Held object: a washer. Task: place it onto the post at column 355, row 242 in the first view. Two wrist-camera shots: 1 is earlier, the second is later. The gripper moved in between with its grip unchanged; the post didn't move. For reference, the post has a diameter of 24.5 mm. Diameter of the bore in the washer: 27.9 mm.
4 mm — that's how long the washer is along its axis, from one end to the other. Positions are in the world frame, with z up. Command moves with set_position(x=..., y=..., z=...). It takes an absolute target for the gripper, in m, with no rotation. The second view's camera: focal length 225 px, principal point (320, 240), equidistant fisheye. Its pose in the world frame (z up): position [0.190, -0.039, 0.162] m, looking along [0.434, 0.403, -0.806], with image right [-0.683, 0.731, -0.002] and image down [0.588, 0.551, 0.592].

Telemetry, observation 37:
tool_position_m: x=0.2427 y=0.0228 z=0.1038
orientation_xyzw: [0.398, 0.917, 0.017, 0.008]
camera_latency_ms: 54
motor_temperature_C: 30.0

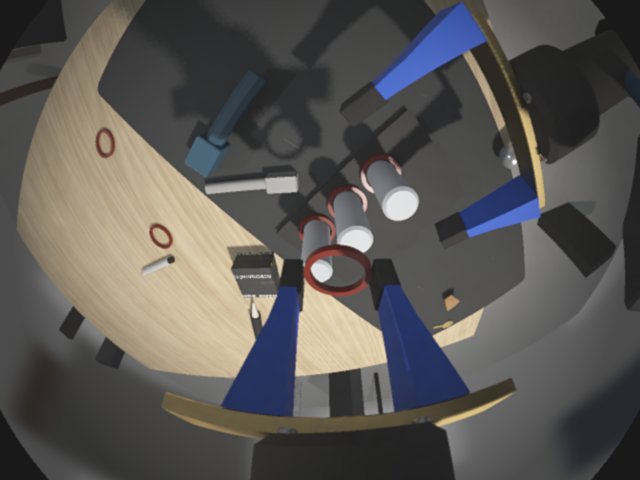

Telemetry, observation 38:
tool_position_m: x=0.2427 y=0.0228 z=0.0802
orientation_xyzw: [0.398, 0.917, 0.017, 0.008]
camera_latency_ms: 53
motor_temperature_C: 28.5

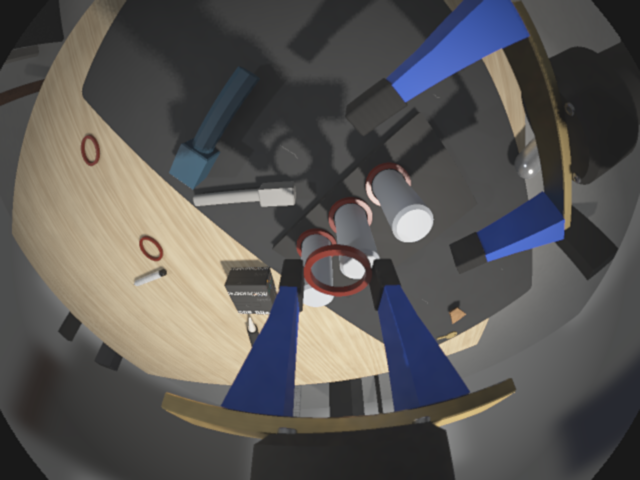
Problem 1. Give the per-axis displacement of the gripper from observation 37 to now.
x=0.0000 y=0.0000 z=-0.0236

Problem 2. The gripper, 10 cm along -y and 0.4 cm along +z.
set_position(x=0.2427, y=-0.0772, z=0.0842)
